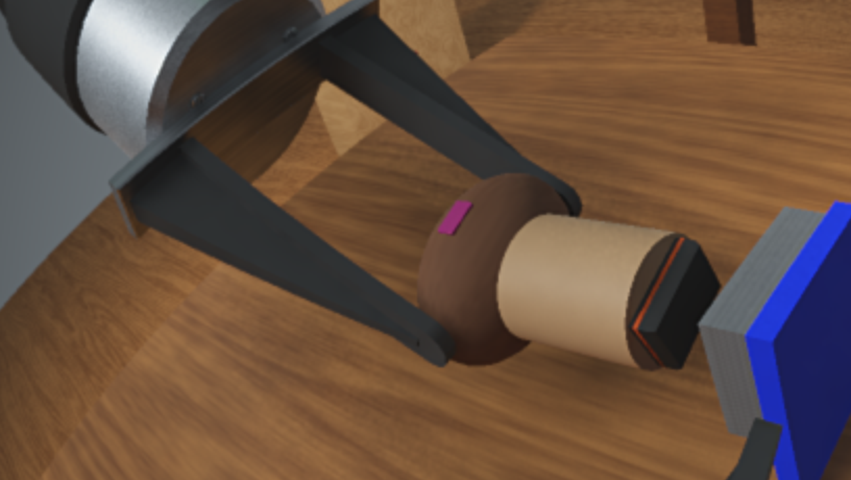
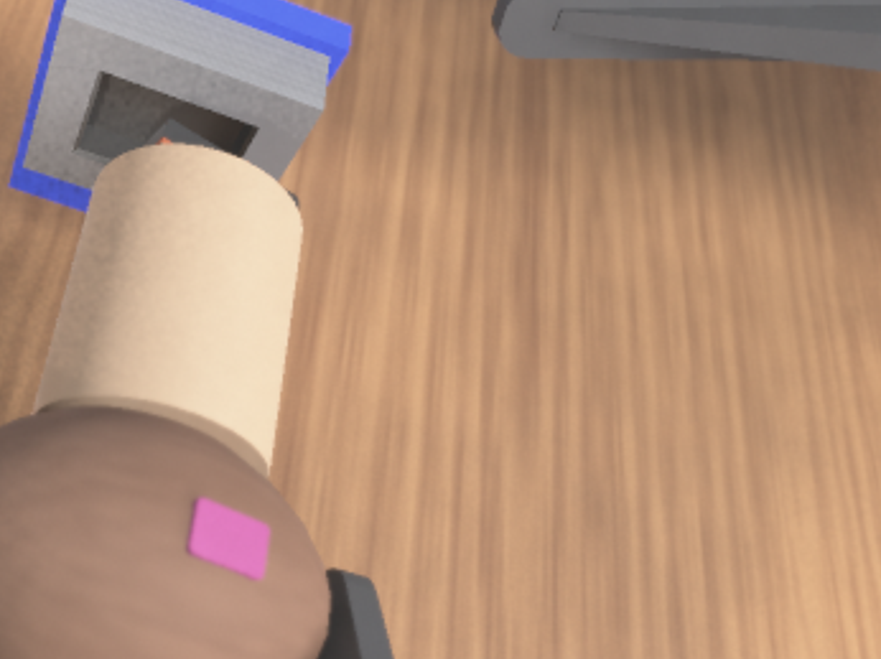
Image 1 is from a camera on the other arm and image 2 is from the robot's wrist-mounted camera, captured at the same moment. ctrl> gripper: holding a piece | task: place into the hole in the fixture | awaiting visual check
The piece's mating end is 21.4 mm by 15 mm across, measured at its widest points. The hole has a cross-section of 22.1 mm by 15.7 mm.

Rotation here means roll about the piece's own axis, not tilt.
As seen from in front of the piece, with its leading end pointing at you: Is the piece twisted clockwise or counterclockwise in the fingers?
Counterclockwise

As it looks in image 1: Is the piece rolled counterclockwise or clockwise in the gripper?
Counterclockwise

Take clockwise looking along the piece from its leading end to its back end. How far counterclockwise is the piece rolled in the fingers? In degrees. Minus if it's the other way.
16
